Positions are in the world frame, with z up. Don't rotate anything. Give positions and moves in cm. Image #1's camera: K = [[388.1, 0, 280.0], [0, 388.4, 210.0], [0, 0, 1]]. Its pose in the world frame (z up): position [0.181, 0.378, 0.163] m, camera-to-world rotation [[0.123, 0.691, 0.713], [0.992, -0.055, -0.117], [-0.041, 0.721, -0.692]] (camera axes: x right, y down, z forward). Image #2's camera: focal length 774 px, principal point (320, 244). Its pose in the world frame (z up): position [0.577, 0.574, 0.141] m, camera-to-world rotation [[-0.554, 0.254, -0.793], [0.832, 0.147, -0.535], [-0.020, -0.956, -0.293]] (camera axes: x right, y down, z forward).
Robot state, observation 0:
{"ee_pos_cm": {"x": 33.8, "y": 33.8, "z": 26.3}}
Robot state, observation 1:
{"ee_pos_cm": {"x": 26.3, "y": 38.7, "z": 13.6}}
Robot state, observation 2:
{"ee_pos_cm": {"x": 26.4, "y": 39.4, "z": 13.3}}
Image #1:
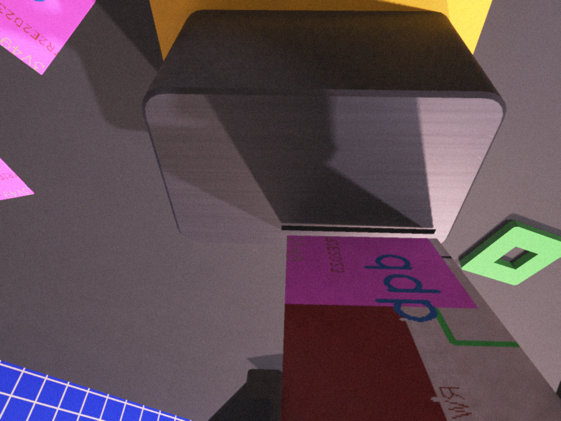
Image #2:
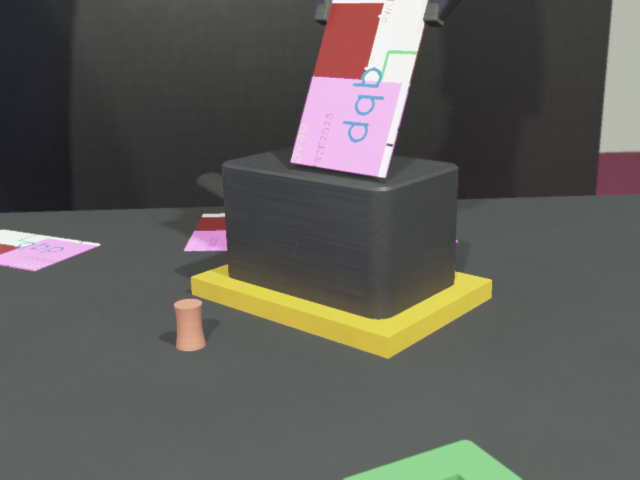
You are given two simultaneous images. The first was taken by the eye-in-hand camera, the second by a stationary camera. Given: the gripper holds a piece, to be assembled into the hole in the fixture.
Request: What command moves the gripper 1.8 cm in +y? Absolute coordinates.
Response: {"x": 26.4, "y": 41.2, "z": 13.3}

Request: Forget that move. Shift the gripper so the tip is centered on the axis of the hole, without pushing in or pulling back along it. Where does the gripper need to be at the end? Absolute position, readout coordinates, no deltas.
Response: {"x": 26.3, "y": 39.3, "z": 13.3}
